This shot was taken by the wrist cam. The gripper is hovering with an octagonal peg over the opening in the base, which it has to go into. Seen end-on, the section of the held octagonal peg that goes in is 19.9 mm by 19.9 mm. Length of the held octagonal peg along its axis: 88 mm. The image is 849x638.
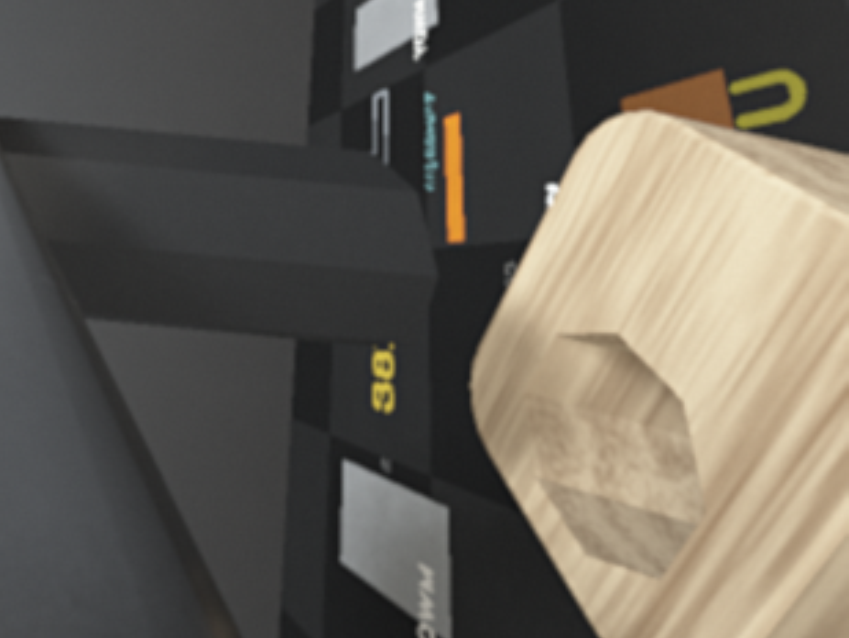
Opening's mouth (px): (601, 442)
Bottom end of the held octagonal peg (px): (371, 247)
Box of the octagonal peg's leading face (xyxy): [322, 155, 434, 346]
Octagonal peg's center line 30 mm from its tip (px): (111, 222)
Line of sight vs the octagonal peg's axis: 59°
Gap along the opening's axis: 30.3 mm
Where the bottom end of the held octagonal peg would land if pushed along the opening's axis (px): (663, 324)
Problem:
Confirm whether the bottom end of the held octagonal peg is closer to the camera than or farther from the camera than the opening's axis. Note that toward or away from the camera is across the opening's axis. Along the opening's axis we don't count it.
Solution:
Closer
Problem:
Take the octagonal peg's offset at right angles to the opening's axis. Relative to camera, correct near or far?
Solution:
Far
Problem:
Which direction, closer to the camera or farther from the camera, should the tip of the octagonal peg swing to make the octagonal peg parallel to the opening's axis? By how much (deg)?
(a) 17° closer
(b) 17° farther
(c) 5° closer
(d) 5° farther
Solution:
c
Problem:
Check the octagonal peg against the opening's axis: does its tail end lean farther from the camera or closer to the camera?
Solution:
Closer
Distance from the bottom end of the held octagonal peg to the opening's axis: 16.3 mm
